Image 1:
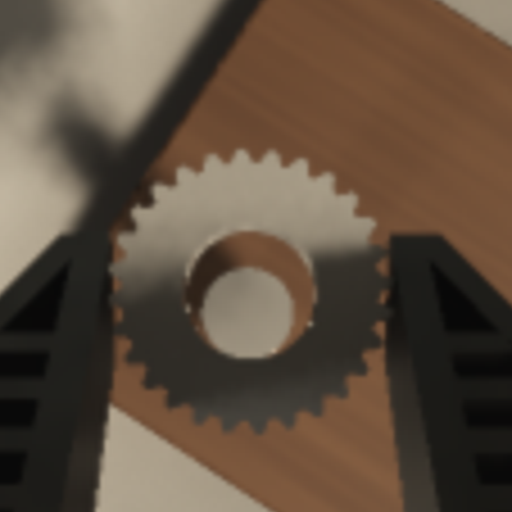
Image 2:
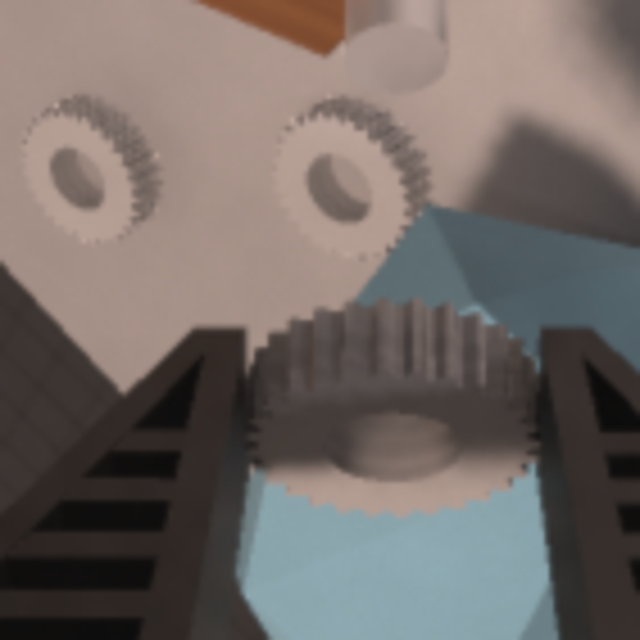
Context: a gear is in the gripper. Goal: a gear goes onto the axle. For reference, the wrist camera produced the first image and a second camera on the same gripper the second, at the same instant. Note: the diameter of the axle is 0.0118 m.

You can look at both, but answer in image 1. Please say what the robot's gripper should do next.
It's lined up and straight, so guide it straight on.
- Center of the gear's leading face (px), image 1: (250, 295)
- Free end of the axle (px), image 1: (247, 313)
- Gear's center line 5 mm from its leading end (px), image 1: (250, 292)
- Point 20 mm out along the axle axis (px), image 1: (247, 306)
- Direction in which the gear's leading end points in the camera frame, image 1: [0.01, 0.10, 0.99]
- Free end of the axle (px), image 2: (395, 59)
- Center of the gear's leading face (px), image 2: (392, 378)
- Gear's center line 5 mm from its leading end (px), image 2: (392, 421)
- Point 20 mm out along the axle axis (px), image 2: (395, 200)
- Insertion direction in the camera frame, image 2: [0.01, -0.82, 0.57]
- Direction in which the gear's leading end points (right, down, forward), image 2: [0.01, -0.82, 0.57]
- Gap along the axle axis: 42.2 mm
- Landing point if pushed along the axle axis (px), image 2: (393, 60)
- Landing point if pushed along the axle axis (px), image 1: (250, 311)
